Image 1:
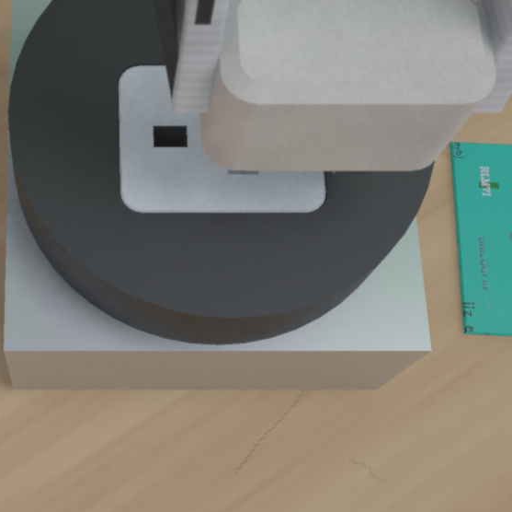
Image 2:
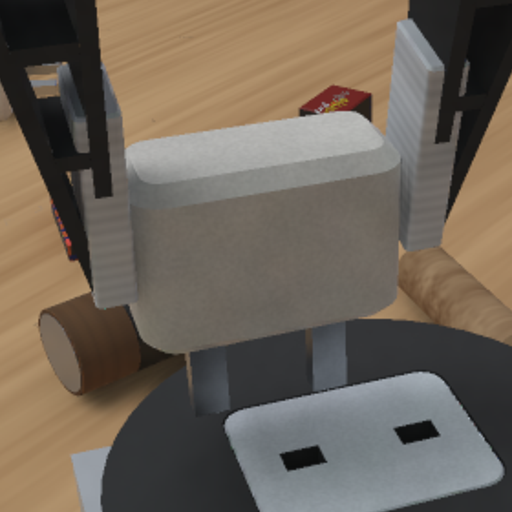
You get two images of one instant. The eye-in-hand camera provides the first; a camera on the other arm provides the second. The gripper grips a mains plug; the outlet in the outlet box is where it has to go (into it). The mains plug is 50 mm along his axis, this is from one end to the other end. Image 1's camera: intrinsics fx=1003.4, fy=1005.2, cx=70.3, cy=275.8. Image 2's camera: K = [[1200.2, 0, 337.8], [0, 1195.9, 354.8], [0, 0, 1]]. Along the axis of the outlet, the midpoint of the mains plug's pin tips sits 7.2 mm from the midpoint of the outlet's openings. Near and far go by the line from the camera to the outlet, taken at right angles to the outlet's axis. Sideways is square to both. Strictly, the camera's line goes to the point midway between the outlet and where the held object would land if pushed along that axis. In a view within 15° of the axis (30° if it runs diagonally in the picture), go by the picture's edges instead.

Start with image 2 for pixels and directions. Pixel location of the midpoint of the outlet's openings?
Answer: (360, 444)

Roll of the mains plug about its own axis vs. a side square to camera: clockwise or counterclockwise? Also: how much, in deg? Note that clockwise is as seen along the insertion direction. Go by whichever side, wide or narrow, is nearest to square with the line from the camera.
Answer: 15 deg counterclockwise

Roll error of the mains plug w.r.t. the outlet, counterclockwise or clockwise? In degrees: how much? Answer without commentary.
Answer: 0 deg

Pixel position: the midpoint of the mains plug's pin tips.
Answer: (269, 396)

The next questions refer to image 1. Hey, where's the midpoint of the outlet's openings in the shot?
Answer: (220, 136)

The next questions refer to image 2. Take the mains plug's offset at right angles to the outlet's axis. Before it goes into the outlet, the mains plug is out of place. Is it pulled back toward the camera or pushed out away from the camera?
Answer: Pushed out

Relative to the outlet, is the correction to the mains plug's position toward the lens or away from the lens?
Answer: Toward the lens

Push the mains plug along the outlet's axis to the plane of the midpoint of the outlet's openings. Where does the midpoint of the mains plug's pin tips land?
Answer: (270, 426)

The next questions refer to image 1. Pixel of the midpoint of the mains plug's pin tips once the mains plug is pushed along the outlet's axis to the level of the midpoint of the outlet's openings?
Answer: (287, 180)

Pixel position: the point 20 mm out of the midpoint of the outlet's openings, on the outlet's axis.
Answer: (234, 91)

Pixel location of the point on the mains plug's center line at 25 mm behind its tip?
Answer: (323, 110)

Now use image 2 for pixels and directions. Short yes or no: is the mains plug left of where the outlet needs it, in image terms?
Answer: Yes

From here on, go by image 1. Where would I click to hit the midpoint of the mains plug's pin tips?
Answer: (294, 166)

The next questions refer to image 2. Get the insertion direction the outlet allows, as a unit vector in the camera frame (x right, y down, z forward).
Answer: [0.01, 0.81, 0.58]

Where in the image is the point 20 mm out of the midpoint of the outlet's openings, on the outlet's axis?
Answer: (361, 355)
